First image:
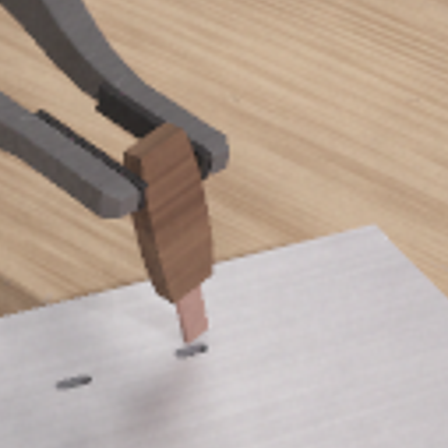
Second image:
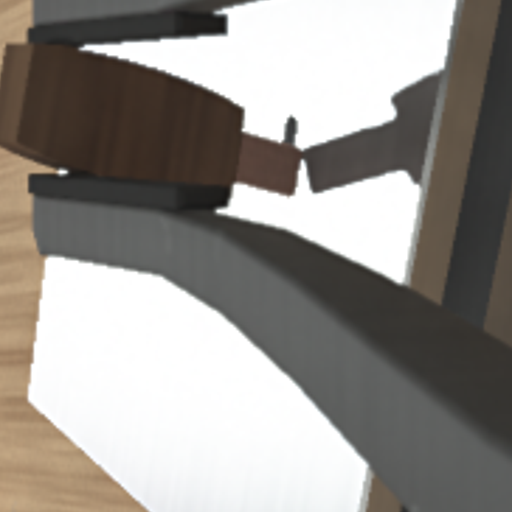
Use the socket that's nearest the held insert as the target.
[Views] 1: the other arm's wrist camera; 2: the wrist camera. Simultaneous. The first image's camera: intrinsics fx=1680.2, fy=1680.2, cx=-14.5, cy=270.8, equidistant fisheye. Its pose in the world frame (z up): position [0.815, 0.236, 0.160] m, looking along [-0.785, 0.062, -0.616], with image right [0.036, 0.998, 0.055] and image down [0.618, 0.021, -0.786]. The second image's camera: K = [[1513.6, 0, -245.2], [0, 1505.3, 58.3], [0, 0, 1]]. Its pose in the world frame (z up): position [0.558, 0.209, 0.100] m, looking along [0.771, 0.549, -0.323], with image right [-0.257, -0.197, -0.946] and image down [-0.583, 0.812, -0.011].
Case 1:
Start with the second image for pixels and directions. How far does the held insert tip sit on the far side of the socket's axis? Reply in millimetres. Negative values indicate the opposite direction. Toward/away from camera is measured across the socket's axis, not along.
-1.5
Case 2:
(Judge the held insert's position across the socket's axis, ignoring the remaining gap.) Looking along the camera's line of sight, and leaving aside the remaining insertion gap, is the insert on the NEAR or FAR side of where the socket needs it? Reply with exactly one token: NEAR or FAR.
NEAR
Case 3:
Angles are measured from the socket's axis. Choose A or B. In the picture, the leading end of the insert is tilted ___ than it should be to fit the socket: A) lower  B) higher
A
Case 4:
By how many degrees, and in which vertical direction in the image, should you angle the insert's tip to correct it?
12° up
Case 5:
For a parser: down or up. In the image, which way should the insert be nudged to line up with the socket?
up
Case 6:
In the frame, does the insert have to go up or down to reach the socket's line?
It has to go up in the frame.
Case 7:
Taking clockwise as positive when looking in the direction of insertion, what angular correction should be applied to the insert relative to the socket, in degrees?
15°
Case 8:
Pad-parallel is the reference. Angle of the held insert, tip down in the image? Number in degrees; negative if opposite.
+12
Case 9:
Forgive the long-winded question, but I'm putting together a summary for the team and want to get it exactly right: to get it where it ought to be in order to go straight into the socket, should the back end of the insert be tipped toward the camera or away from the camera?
Away
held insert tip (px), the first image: (196, 334)
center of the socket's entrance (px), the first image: (191, 350)
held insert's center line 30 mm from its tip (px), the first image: (157, 155)
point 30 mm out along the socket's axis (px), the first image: (222, 170)
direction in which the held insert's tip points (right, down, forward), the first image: [0.24, 0.78, 0.58]
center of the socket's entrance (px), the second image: (288, 144)
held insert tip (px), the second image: (294, 172)
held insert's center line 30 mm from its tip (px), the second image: (34, 98)
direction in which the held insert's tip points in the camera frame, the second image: [0.84, 0.23, 0.50]
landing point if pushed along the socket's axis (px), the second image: (300, 172)
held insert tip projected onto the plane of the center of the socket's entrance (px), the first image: (195, 337)
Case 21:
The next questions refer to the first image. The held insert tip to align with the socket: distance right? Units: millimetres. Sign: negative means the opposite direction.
-0.3
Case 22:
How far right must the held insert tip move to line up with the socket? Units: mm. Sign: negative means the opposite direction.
-0.3
